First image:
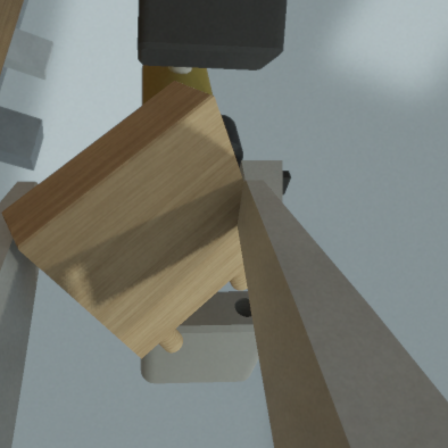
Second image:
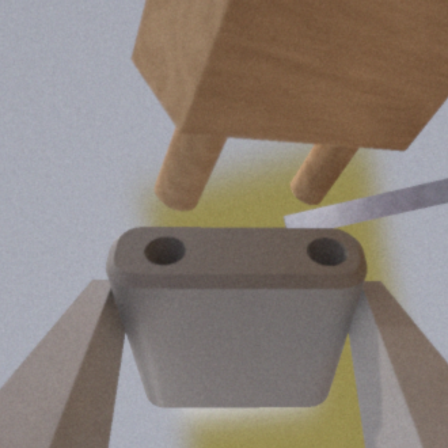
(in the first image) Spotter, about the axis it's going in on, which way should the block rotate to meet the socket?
Clockwise

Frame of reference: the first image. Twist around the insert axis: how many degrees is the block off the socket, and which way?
31.7°, counterclockwise

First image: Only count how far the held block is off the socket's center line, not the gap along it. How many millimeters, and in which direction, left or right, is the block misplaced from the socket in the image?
2 mm, right

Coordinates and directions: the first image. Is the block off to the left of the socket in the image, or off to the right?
It's off to the right.

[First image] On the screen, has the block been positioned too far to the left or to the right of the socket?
It has been positioned too far to the right.

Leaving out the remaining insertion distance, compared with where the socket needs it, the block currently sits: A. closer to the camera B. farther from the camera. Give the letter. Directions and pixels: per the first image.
A

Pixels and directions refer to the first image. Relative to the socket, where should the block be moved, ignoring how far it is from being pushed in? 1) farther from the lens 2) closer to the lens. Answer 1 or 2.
1

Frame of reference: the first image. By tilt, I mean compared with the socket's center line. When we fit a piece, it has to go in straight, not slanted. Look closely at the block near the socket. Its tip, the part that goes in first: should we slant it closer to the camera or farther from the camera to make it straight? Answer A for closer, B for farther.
A

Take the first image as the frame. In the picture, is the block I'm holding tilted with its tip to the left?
No

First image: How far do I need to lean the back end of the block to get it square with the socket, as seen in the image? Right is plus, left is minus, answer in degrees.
22.7°

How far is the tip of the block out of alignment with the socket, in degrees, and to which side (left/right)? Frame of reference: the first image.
22.7 degrees, right

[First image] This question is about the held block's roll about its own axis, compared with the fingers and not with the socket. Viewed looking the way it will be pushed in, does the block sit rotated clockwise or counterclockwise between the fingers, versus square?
counterclockwise

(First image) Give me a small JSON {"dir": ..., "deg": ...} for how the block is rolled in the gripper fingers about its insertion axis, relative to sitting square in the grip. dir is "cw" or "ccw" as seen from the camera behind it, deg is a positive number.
{"dir": "ccw", "deg": 31.8}

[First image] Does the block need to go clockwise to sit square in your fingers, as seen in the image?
Yes
